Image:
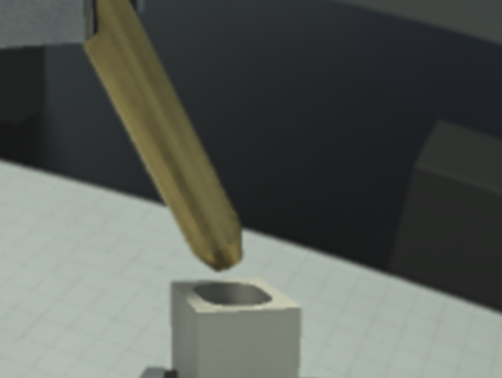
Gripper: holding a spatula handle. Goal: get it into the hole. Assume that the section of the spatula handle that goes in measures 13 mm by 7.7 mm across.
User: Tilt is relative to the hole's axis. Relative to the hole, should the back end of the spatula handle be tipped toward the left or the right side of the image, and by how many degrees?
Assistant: Toward the right side, 25 degrees

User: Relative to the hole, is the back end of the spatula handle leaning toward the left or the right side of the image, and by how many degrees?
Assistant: Toward the left side, 25 degrees

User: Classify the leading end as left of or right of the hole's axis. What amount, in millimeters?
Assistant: 1 mm left

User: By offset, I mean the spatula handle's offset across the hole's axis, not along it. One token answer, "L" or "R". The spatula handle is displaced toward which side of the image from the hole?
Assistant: L

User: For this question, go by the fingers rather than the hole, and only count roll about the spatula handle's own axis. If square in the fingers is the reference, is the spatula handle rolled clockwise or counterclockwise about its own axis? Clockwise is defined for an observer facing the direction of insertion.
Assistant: Counterclockwise

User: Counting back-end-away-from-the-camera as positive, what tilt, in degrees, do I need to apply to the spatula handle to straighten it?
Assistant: 11 degrees

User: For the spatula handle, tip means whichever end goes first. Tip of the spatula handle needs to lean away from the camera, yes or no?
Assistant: No

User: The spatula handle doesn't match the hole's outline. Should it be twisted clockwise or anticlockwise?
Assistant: anticlockwise

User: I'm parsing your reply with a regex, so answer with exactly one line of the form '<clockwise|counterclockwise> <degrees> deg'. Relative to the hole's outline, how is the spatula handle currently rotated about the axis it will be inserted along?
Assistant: clockwise 10 deg
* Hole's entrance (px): (231, 293)
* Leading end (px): (226, 259)
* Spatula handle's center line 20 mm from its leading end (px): (164, 135)
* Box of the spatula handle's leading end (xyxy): [211, 247, 242, 272]
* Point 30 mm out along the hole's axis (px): (234, 82)
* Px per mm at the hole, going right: 7.0
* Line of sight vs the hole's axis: 77°
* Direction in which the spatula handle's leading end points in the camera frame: [0.42, 0.78, 0.46]
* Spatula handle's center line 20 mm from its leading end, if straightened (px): (228, 118)
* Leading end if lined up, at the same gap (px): (232, 259)
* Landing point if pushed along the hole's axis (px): (226, 293)
